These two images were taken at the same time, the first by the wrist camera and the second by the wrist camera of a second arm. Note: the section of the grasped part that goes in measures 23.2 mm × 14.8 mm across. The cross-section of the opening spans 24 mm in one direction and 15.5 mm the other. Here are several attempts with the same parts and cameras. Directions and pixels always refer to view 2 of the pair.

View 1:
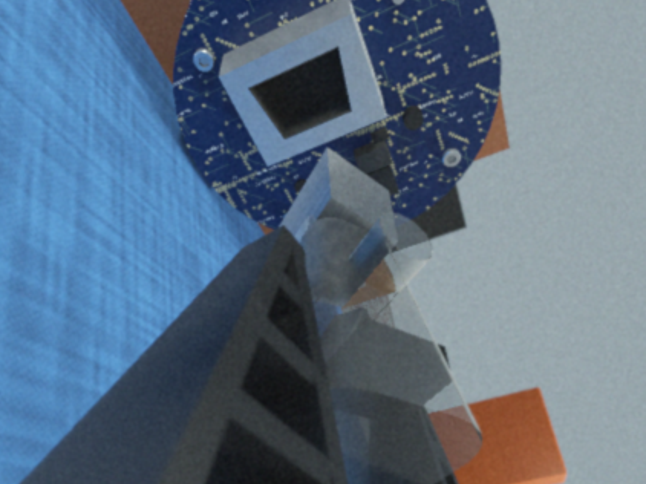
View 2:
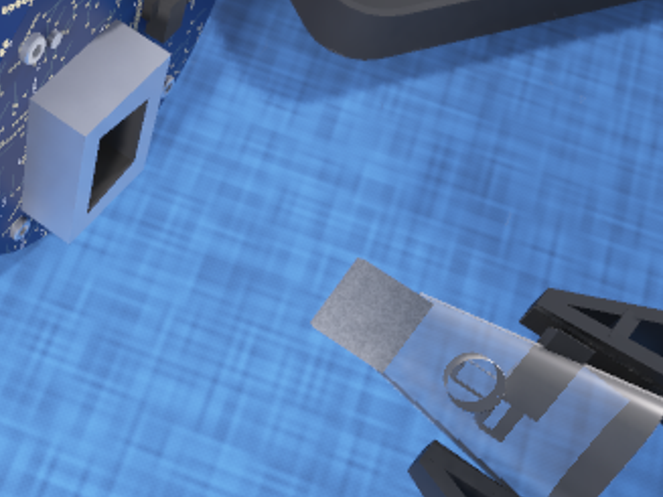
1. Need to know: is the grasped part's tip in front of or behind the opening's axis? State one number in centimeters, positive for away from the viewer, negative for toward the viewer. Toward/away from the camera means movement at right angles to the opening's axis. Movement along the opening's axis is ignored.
-0.5

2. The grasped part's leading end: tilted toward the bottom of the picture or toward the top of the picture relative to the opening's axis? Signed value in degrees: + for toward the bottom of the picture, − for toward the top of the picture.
1

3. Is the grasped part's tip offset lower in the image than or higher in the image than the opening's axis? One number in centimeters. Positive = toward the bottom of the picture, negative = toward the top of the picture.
-0.2

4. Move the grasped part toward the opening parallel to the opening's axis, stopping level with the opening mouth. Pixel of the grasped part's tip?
[117, 140]

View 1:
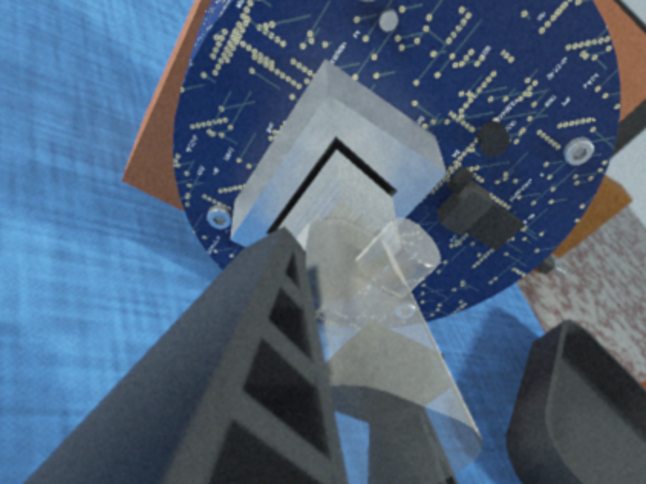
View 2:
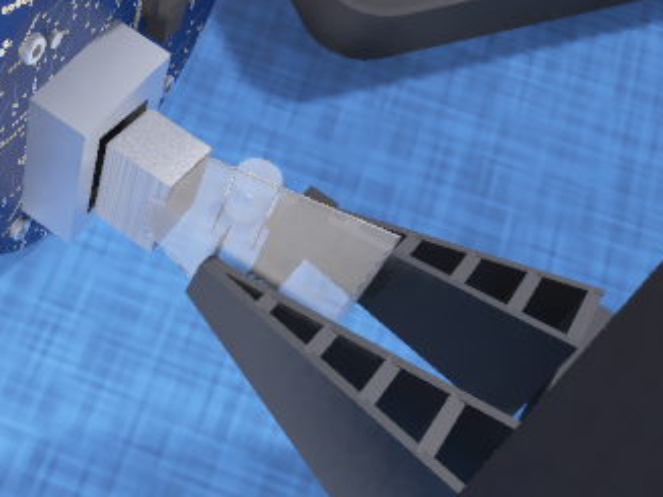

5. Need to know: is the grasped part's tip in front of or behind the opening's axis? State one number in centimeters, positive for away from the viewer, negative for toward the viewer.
0.0

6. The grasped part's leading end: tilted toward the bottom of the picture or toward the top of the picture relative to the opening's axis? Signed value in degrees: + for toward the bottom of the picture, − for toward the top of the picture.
0

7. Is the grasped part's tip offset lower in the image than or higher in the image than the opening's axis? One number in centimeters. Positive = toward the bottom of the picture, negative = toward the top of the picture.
0.0

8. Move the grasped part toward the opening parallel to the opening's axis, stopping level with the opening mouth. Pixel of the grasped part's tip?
[117, 154]

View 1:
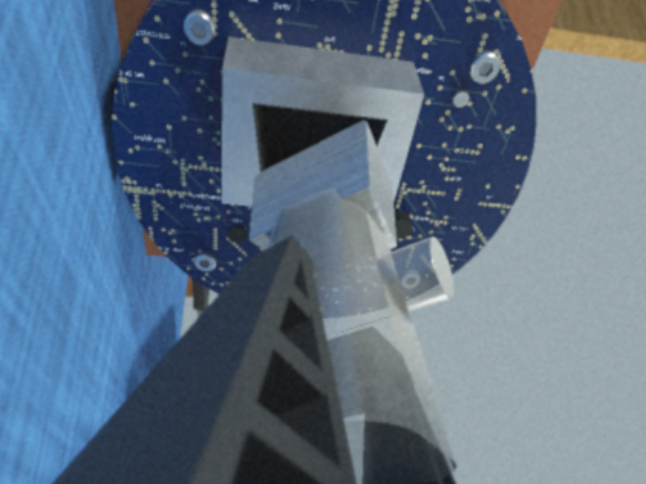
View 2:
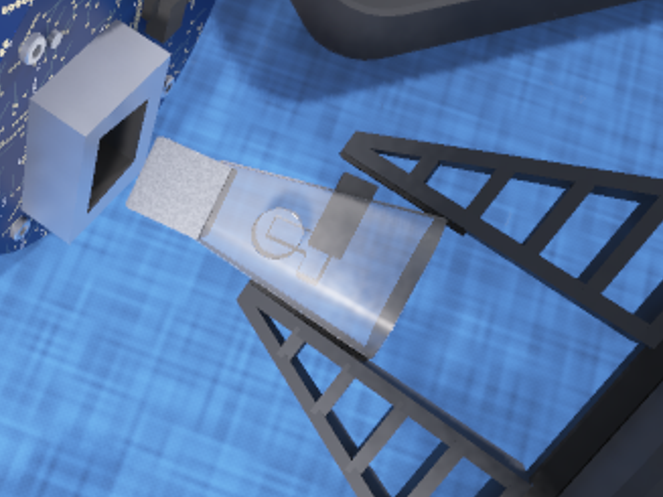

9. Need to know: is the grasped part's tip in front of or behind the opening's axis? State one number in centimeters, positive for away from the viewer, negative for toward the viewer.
-0.2

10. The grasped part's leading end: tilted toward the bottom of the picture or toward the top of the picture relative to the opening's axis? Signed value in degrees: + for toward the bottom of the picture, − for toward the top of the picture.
10

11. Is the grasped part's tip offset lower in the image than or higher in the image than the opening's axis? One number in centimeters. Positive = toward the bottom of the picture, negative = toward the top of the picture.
-0.1

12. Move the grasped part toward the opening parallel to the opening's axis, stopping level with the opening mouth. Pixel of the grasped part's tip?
[116, 149]

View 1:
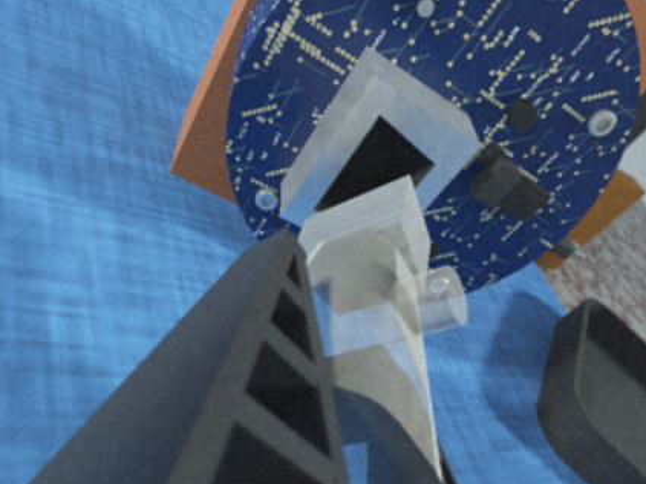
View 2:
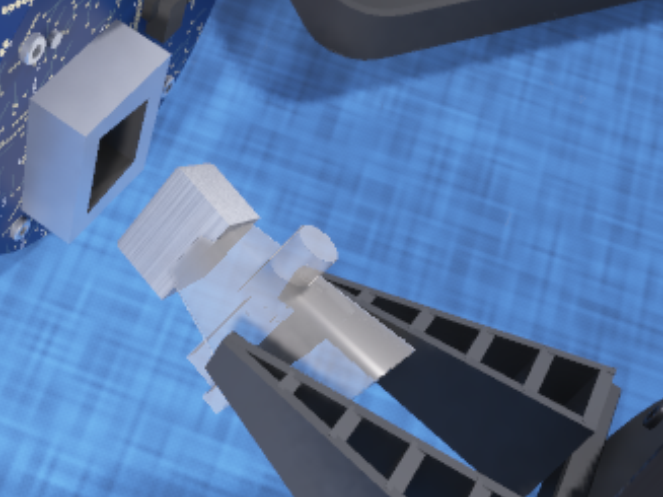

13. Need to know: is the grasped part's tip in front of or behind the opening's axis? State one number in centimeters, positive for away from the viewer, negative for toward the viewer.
0.1

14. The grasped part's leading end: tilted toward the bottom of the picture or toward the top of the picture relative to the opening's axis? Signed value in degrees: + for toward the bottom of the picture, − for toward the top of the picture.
-14

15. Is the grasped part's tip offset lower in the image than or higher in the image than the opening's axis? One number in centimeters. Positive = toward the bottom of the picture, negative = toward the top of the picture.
0.2

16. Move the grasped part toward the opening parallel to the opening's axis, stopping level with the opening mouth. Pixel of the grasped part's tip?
[113, 163]

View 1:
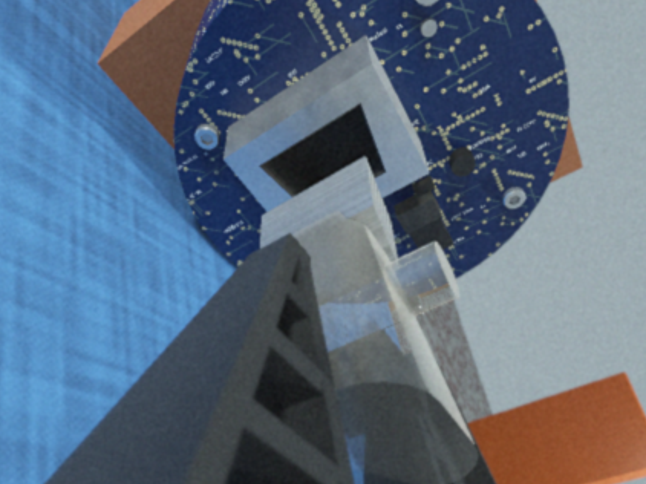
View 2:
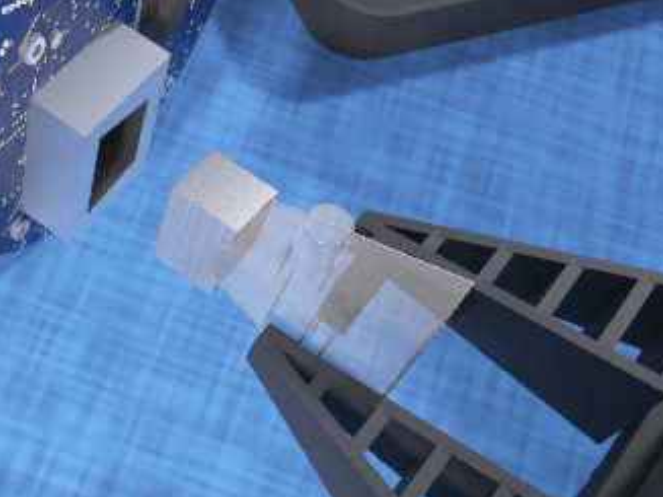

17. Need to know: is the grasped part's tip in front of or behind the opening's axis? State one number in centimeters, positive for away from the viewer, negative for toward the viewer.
0.0

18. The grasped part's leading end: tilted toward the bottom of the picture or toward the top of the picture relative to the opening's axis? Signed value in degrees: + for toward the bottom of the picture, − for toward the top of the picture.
0

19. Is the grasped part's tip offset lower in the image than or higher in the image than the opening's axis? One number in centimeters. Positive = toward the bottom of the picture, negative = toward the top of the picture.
0.0

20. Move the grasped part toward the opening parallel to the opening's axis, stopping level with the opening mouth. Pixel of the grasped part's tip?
[117, 154]
